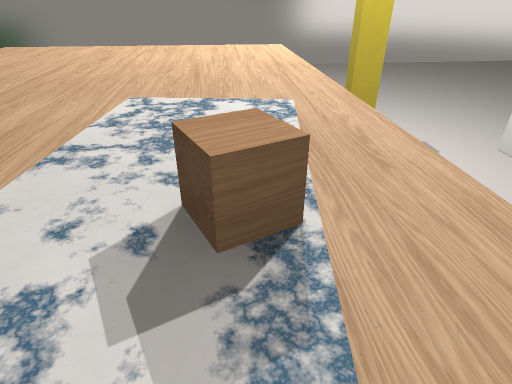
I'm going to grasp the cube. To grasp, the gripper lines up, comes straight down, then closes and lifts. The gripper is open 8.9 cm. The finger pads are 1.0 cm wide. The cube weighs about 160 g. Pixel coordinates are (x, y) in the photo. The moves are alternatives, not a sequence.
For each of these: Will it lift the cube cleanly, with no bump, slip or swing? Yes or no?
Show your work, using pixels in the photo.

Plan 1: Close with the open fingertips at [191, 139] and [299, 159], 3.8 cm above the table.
Way in: clear.
The fingers overlap it by 2.7 cm from their tips.
They meet a corner or a slope.
That's too steep for friction to hold.
Answer: No

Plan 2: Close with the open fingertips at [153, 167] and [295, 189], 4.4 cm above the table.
Way in: clear.
The fingers overlap it by 2.0 cm from their tips.
They meet a corner or a slope.
That's too steep for friction to hold.
Answer: No

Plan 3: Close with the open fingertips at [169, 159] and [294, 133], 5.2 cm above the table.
Way in: clear.
The fingers overlap it by 1.2 cm from their tips.
Width at the pads: 6.3 cm
Once gripped, the pads press on it head-on.
Weight: about 160 g
Center of mass: [238, 173], 0.0 cm horizontally from the middle of where it's gripped
The pads can hold that.
Answer: Yes
